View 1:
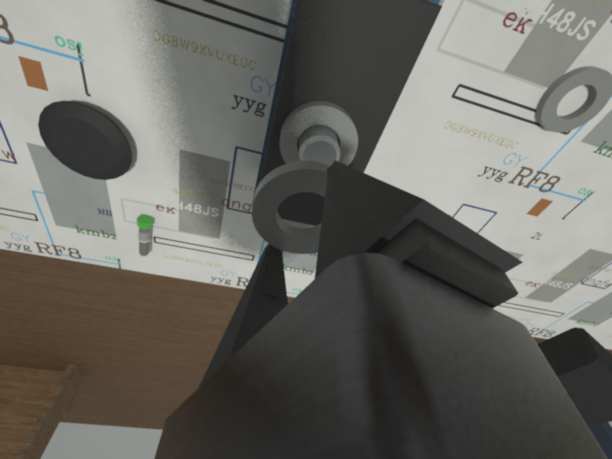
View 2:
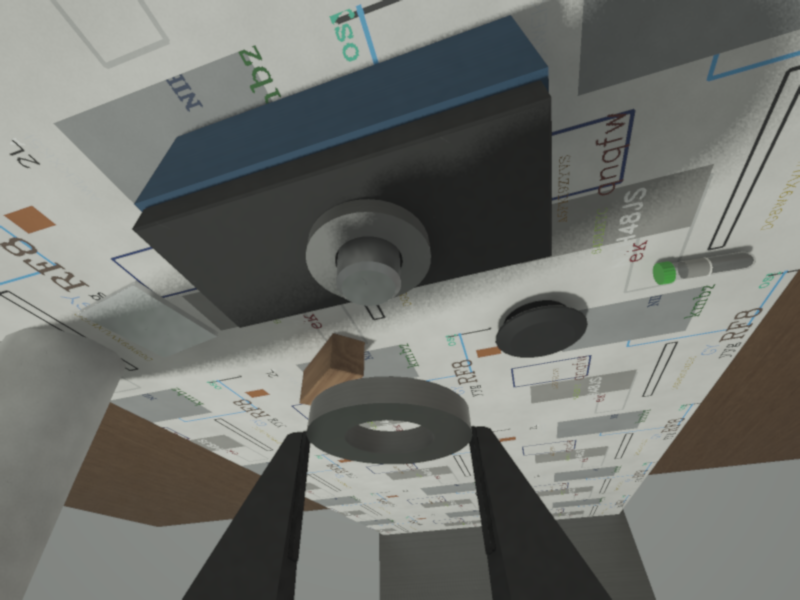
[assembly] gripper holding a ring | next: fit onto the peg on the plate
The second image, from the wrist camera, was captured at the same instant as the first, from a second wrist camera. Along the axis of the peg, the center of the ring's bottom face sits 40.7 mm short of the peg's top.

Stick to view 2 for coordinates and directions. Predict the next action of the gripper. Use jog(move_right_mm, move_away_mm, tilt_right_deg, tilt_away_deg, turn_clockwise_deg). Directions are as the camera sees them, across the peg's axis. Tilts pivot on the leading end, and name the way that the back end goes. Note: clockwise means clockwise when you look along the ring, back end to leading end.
jog(-6.1, -5.9, 2, 0, 0)
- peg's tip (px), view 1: (319,156)
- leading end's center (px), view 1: (304,206)
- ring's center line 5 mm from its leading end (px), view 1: (305,213)
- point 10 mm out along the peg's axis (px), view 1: (320,166)
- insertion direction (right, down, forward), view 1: [0.00, -0.67, 0.74]
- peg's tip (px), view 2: (368,289)
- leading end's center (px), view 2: (389,414)
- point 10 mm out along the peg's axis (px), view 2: (368,313)
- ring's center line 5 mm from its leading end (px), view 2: (389,432)
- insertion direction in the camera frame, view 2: [-0.03, -0.77, 0.63]
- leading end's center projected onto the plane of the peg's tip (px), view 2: (386,300)
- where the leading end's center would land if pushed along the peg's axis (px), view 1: (303,159)

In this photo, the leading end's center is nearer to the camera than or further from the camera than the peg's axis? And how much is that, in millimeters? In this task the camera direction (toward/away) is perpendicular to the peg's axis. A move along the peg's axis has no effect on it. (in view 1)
further, 1.1 mm

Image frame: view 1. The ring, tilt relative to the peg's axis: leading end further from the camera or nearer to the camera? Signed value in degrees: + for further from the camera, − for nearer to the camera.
1

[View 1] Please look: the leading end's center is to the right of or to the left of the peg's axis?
left

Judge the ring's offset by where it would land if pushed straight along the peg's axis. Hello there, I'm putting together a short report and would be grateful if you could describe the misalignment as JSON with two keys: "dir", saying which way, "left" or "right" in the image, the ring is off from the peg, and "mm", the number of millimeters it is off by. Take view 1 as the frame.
{"dir": "left", "mm": 8.4}
